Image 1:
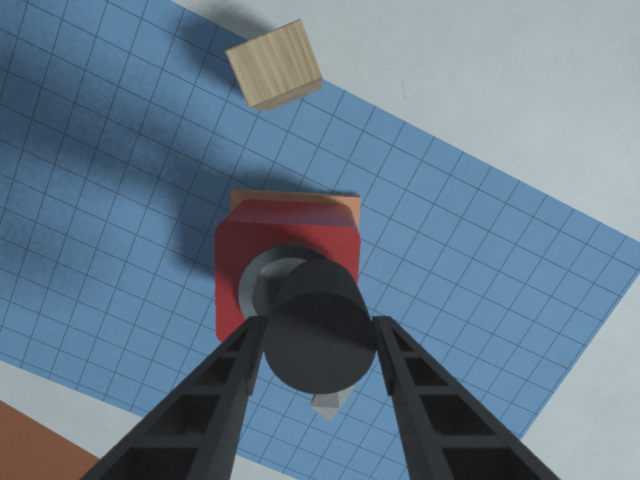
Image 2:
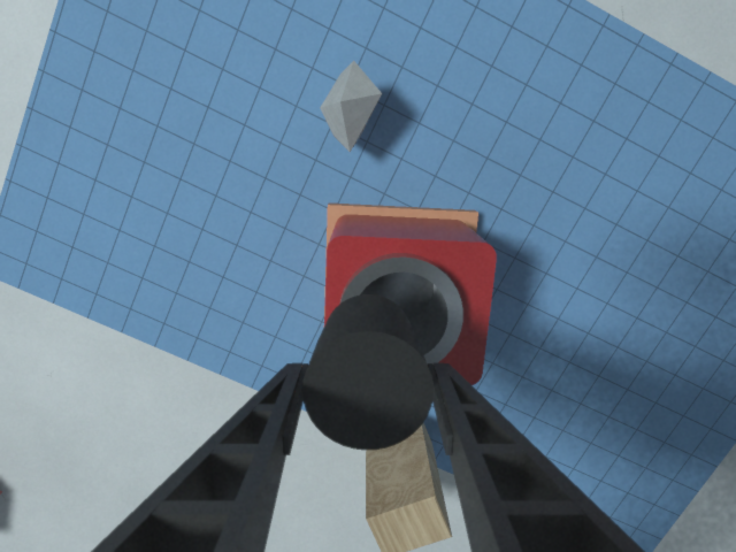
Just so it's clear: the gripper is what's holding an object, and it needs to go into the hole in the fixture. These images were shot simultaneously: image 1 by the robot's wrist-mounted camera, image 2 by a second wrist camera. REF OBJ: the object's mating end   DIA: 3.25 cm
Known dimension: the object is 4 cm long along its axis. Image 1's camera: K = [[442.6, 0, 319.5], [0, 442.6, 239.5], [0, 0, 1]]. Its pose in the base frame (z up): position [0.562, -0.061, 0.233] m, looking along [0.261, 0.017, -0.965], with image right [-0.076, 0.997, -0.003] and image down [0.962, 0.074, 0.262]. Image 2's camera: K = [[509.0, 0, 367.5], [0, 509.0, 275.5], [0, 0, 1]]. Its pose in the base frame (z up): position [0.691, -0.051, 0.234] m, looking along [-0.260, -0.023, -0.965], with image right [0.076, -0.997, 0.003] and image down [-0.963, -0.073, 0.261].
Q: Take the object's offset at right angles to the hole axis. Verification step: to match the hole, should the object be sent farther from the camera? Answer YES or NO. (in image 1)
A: YES

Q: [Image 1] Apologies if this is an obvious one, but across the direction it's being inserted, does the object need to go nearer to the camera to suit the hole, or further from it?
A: further

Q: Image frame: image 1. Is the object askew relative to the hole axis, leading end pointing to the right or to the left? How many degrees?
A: 0°

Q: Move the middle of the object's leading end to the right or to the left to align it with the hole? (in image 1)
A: left

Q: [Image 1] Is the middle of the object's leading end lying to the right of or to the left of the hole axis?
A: right
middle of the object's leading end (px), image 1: (319, 294)
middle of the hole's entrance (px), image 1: (291, 296)
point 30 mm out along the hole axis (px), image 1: (286, 330)
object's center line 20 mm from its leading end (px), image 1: (319, 316)
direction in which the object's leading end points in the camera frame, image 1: [0.00, -0.26, 0.97]
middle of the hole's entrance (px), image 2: (400, 317)
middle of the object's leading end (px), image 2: (368, 336)
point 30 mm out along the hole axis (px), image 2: (407, 352)
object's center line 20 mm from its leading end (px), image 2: (368, 361)
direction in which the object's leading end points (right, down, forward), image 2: [0.00, -0.26, 0.97]
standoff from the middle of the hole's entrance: 7.4 mm
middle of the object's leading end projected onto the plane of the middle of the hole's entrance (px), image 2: (367, 328)
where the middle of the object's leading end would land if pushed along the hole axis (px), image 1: (320, 287)
